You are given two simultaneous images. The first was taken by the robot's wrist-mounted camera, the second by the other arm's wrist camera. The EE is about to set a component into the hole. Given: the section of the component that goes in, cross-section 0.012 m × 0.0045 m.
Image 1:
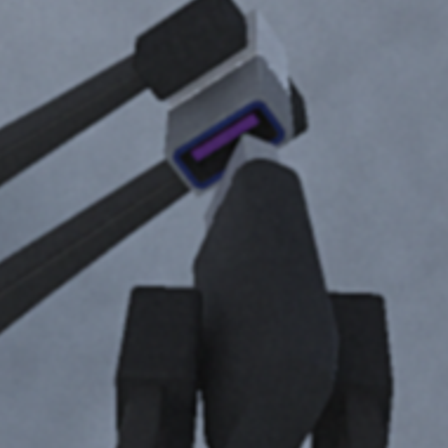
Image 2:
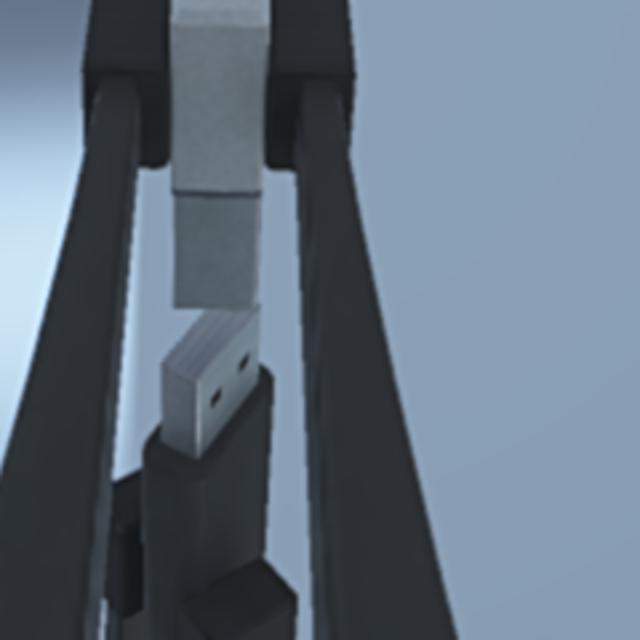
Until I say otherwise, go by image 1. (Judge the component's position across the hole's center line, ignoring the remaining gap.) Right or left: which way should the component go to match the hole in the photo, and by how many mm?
Left, 1.3 mm
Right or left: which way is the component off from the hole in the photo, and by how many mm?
Right, 1.3 mm
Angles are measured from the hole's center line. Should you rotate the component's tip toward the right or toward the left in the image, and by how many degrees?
Toward the right, 3°
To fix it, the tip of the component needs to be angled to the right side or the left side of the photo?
It needs to be angled to the right side.
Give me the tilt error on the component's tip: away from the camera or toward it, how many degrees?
Away from the camera, 2°
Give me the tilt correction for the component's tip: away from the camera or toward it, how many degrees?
Toward the camera, 2°
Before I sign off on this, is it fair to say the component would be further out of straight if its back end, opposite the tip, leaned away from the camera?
No
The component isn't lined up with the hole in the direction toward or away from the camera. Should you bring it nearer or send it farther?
Farther
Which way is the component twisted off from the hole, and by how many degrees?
Counterclockwise, 31°
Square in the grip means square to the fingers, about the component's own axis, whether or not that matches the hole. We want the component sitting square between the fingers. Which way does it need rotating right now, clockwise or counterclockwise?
It needs rotating counterclockwise, by 23°.
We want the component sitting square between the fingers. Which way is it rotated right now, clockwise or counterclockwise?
Right now it's rotated clockwise, by 23°.
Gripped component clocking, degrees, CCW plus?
-23°
